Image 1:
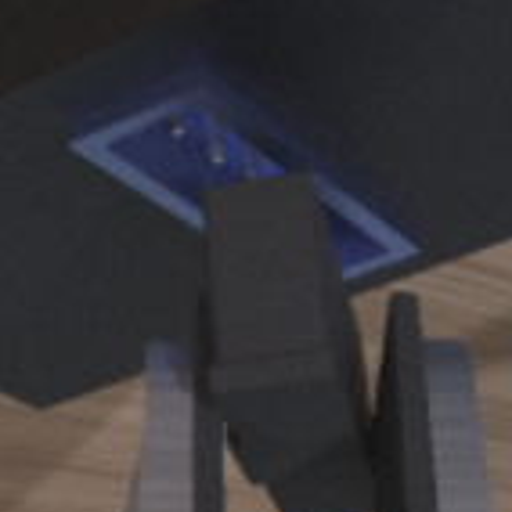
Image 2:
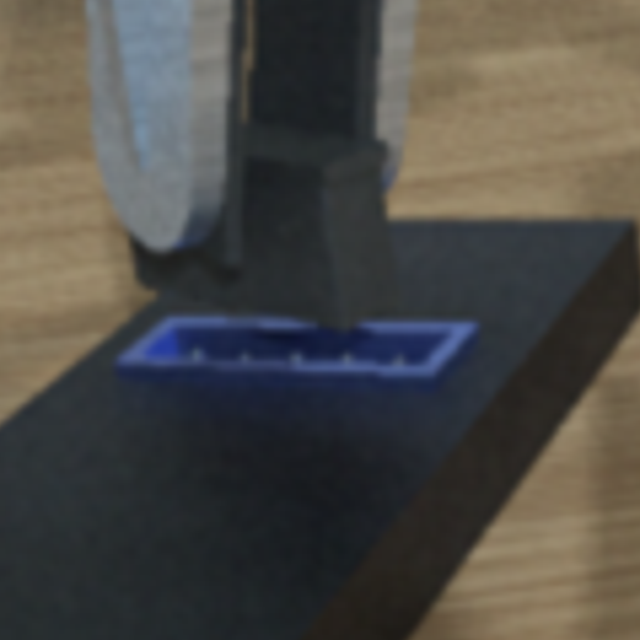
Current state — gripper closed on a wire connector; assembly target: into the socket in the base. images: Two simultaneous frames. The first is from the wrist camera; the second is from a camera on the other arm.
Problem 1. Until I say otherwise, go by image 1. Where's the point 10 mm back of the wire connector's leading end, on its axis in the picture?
[299, 377]
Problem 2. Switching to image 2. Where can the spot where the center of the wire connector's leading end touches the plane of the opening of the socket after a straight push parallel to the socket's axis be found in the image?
[273, 347]
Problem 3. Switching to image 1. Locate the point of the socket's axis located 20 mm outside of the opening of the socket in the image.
[288, 421]
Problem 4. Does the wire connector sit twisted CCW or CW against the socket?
It sits twisted 21.0° CW.
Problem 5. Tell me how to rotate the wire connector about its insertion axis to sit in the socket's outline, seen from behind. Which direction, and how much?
Counterclockwise, 21.0 degrees
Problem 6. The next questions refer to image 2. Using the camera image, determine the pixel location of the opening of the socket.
[293, 344]
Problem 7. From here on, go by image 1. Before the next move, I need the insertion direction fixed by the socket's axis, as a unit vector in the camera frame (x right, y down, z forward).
[-0.11, -0.90, 0.43]
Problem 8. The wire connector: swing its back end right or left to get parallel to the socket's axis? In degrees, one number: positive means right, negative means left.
1.9
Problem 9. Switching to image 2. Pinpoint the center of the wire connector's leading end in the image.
[263, 297]
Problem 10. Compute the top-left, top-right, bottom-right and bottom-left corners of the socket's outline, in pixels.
[137, 356], [175, 324], [453, 330], [423, 365]
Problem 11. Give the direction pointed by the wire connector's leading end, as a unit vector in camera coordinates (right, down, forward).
[0.10, 0.98, 0.19]
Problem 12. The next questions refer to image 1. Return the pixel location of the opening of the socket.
[257, 202]
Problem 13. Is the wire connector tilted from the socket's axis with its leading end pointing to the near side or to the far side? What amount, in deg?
1.1 deg to the near side
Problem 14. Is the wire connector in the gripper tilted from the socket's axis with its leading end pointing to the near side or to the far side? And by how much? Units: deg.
1.1 deg to the near side
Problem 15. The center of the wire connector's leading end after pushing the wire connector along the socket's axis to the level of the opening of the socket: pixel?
[279, 206]
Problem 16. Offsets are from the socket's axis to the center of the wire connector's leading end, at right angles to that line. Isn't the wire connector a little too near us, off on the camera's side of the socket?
No
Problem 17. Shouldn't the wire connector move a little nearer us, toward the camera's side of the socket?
Yes
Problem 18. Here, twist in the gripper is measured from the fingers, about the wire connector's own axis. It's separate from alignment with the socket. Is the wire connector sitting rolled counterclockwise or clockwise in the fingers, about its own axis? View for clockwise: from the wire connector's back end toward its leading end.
Counterclockwise
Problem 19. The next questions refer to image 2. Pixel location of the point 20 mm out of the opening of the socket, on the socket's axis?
[260, 164]
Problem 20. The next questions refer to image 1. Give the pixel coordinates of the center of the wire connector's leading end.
[287, 266]
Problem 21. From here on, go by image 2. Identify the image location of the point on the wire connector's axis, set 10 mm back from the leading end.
[248, 205]
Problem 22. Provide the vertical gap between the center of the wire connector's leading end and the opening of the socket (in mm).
5.8
